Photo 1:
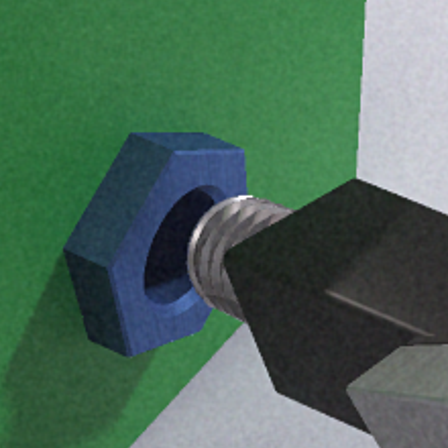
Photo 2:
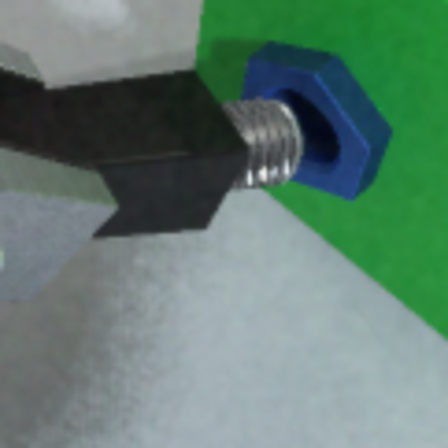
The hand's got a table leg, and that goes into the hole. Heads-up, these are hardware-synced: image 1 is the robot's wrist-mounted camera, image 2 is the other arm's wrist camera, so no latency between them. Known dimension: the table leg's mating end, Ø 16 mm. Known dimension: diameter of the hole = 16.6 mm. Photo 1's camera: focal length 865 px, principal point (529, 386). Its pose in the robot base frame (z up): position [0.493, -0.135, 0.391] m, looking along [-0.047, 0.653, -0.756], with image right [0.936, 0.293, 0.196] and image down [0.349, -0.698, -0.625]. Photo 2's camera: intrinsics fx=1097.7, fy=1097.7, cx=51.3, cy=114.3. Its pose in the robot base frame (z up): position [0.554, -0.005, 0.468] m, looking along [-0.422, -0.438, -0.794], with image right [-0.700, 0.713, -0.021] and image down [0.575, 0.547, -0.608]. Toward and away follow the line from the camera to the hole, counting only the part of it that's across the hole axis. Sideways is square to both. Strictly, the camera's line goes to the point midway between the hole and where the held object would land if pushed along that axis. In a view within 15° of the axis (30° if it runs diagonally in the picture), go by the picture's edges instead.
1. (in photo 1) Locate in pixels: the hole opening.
(190, 252)
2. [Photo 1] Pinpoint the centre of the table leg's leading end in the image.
(239, 253)
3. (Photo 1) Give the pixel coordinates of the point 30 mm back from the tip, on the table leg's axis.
(392, 318)
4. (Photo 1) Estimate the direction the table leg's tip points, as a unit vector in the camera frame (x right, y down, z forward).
[-0.76, -0.33, 0.56]
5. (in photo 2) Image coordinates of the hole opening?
(299, 130)
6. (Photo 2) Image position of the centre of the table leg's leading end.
(273, 141)
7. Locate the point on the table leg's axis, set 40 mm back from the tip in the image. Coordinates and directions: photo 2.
(81, 161)
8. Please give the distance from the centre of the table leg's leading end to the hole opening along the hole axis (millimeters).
7.8 mm
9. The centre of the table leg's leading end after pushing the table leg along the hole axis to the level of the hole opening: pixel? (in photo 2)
(302, 118)
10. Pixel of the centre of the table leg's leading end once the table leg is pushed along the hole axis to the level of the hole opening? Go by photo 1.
(187, 231)
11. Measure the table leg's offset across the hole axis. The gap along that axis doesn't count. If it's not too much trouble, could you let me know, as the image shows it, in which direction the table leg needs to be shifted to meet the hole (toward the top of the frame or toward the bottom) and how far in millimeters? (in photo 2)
Toward the bottom of the frame, 1.3 mm
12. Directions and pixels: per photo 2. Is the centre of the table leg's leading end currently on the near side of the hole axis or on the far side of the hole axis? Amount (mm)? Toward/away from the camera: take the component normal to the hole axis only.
Near side, 3.5 mm
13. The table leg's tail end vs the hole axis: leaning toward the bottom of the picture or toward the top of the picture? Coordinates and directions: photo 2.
Up
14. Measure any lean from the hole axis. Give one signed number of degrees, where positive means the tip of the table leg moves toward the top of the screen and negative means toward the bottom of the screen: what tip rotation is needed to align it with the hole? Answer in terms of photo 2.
24.9
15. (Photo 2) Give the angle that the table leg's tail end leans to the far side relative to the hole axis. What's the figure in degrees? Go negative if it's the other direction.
-14.4
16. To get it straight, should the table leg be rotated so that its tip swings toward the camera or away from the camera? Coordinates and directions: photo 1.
Toward the camera
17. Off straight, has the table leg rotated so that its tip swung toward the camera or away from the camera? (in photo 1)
Away from the camera
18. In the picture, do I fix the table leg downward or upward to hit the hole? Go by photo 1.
Fix it downward in the picture.
